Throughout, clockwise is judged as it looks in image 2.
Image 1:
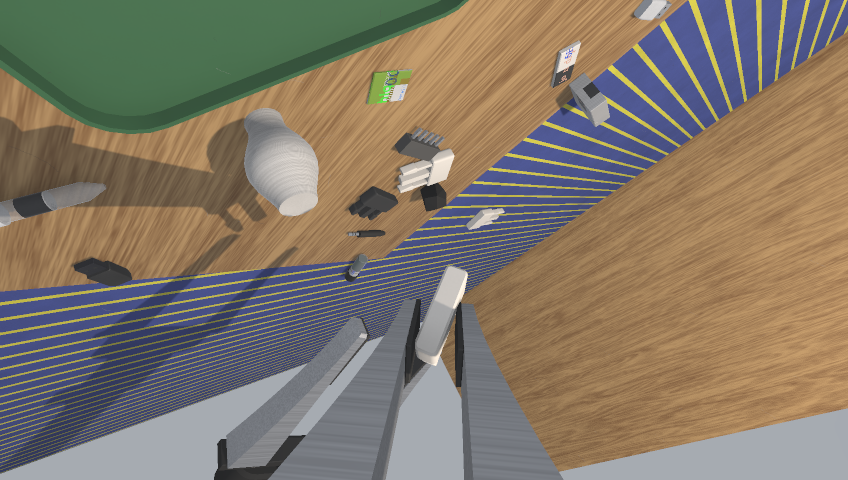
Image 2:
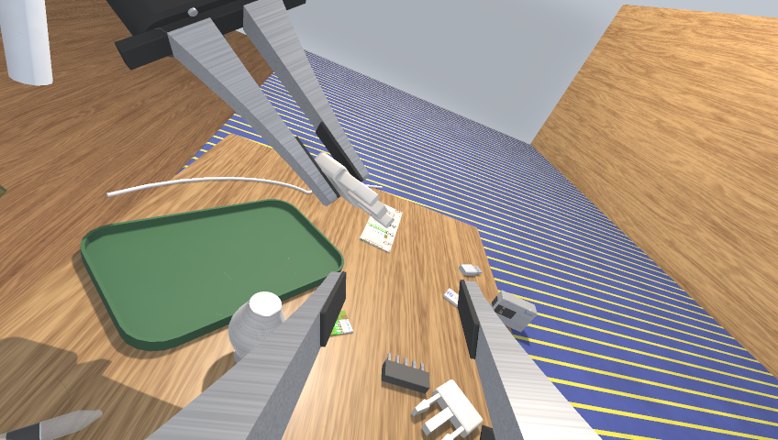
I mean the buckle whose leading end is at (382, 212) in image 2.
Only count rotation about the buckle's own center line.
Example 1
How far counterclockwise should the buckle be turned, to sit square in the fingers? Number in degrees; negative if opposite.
-18
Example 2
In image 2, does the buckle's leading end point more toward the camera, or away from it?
Toward
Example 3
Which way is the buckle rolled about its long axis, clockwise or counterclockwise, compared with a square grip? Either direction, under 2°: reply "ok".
Counterclockwise
